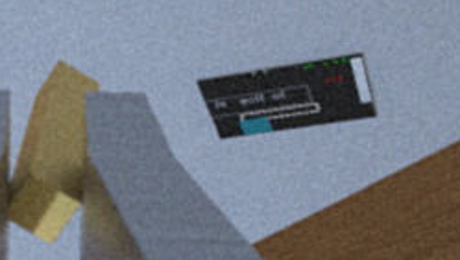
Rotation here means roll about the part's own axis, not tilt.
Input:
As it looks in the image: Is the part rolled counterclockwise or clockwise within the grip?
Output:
Clockwise
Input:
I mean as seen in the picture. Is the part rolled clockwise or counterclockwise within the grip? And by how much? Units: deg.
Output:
Clockwise, 29.2°
